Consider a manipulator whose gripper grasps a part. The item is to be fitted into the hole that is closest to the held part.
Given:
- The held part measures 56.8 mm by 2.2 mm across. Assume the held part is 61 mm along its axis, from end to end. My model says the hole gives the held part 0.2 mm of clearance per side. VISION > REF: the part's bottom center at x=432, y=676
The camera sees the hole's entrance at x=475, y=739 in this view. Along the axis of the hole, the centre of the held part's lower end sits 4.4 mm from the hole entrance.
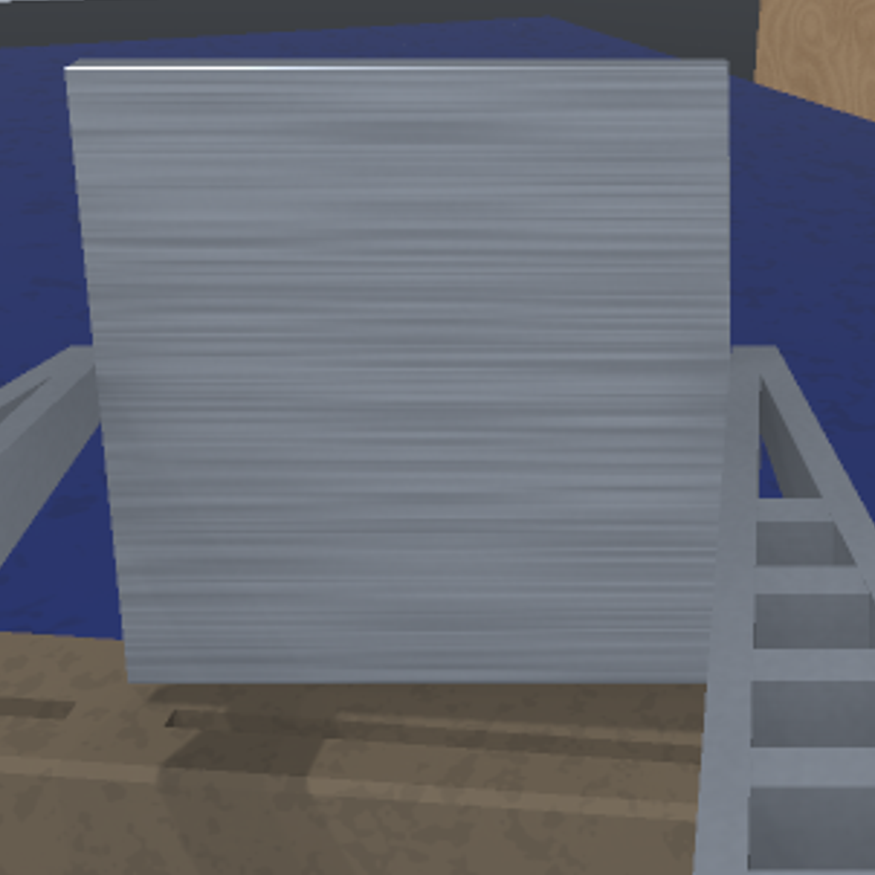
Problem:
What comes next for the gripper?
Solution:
Swing the part's top 6° right and 7° to the far side, pivoting on its bottom. Move the part 4 mm right and 3 mm to the near side. Then slide it straight in.
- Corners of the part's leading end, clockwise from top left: x=141, y=667, x=730, y=667, x=729, y=684, x=130, y=684
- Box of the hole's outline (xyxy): [163, 708, 780, 770]
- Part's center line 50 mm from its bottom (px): x=405, y=181
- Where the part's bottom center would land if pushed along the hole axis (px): x=430, y=720
